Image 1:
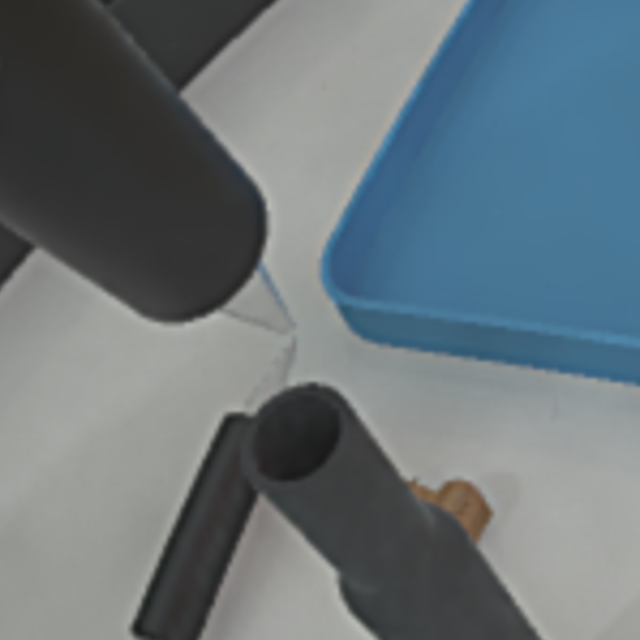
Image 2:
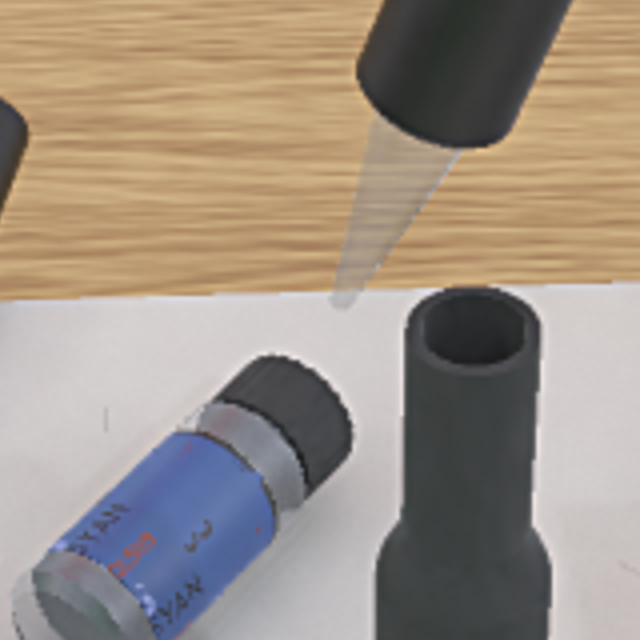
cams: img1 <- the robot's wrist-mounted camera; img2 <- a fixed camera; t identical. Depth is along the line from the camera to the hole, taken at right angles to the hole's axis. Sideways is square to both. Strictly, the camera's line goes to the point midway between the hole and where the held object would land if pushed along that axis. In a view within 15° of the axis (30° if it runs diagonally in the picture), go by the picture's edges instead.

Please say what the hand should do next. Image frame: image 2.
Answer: Swing the gripped dropper's tail end 19° left and 3° toward the camera, pivoting on its bottom. Move the gripped dropper 14 mm right. Then push it straight in.
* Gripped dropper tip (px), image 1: [285, 325]
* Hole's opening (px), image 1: [295, 437]
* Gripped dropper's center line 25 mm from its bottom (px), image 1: [198, 249]
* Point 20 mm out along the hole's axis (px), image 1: [213, 335]
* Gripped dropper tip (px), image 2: [339, 303]
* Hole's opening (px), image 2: [473, 329]
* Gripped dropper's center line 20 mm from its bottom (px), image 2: [407, 153]
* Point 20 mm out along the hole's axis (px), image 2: [480, 176]
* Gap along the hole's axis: 3 mm
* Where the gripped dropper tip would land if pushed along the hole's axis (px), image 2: [339, 324]
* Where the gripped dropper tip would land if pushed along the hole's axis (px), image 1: [294, 339]
